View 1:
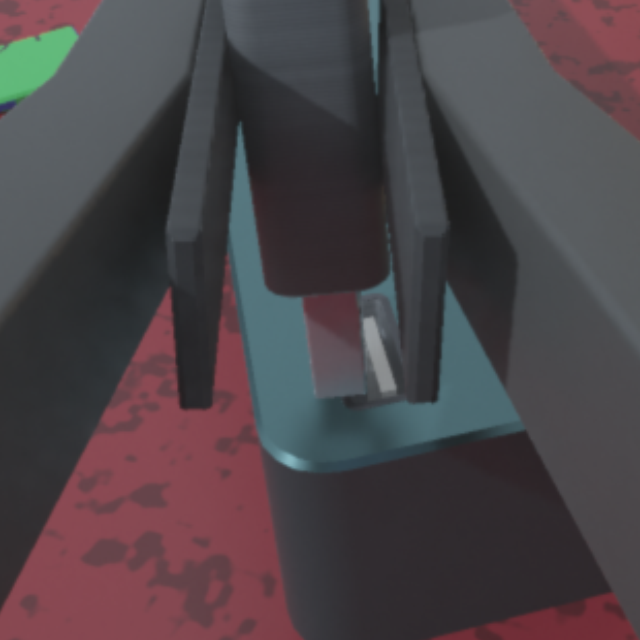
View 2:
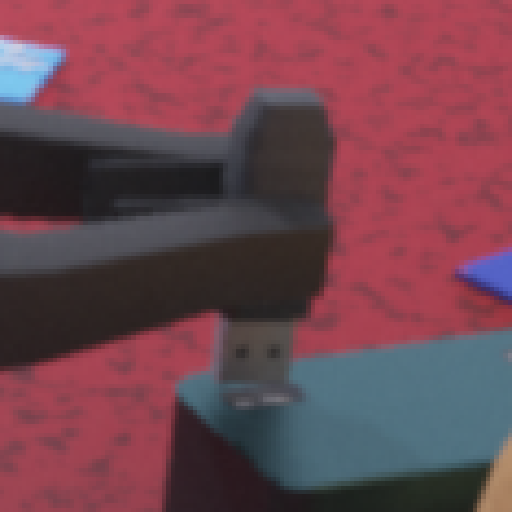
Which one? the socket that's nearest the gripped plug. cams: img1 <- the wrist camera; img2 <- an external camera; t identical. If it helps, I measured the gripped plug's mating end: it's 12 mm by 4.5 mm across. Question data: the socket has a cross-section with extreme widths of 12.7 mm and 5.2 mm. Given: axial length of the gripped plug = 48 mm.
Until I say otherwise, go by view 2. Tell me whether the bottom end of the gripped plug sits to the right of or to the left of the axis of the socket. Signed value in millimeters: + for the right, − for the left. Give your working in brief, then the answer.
Lower end at (248, 378), socket at (263, 395)
Gap along the axis ≈ 1.9 mm
Pushed straight in, it lands at (247, 389)
Its miss has a component of 16.1 px to the left
Scale that way ≈ 6.31 px/mm
Offset = 16.1 / 6.31 = 2.6 mm
So: -2.6
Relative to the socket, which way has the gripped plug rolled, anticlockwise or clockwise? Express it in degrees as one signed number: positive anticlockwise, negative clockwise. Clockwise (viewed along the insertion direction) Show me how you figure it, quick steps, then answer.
Across its lower end, its midline runs from (213, 379) to (284, 377)
Matched to the socket, that would run from (215, 382) to (281, 374)
So it's rolled about 9° clockwise
So: -9
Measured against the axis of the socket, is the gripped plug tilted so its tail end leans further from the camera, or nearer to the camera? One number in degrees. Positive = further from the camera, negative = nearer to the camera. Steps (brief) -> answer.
If it were straight, the gripped plug would be seen about 65° from end-on
It's seen about 65° from end-on
Its tail end leans 65 - 65 = 0°
So: 0
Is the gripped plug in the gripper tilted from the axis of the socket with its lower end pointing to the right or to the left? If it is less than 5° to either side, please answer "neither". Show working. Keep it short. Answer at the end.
Lower end at (248, 378)
30 mm back along its center line: (273, 203)
If it were straight, that would be at (270, 203)
The difference has a component of 3.7 px to the right
At about 6.43 px/mm, that's 3.7 / 6.43 = 0.6 mm
Its tail end leans asin(0.6 / 30) = 1° that way, so its lower end points to the left
So: neither
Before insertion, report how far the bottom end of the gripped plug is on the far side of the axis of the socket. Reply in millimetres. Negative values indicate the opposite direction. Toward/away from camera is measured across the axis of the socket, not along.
1.5
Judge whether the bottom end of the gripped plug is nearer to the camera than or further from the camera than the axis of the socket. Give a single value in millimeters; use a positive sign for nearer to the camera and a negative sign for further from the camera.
-1.5
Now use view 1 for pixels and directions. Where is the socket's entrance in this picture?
(367, 348)
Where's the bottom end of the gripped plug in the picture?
(339, 349)
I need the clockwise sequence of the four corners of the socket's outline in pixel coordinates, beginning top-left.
(326, 308), (379, 297), (411, 392), (352, 405)
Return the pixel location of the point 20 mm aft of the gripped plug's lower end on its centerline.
(317, 159)
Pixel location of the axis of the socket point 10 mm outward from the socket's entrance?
(358, 261)
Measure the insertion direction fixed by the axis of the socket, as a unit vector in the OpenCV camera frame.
[0.07, 0.88, 0.47]
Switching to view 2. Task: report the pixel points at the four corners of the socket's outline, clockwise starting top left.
(220, 393), (289, 383), (305, 397), (235, 407)
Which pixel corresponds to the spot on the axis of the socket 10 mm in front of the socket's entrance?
(270, 337)
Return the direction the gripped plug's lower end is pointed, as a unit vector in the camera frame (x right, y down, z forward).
[-0.15, 0.92, 0.36]
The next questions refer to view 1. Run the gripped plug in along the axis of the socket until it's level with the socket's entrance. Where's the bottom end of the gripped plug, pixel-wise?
(341, 365)
